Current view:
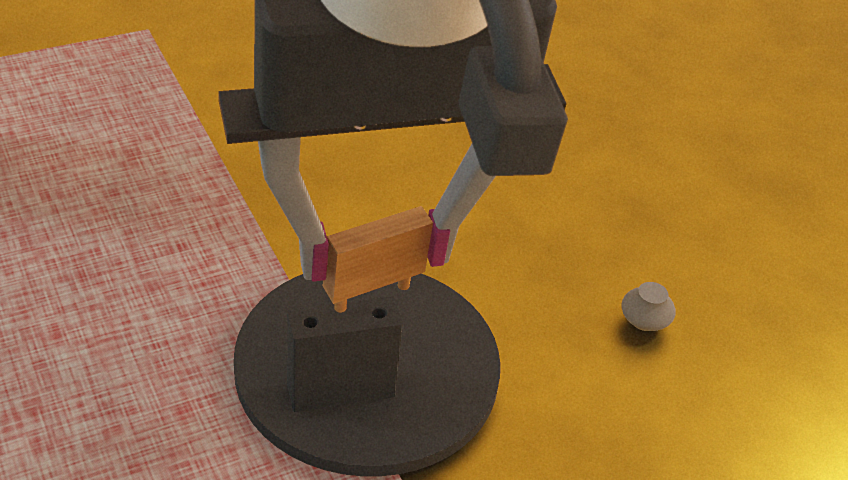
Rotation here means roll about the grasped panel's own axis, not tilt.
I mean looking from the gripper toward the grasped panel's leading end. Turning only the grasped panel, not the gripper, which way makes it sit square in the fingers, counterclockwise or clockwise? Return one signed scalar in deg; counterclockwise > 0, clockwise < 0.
-14
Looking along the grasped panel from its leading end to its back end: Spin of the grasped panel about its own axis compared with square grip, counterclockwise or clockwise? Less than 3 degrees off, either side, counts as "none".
clockwise
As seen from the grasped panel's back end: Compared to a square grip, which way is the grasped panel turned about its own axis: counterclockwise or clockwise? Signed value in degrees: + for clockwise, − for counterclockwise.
-14
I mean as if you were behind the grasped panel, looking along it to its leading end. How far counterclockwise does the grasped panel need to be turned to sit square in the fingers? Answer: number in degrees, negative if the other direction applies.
-14
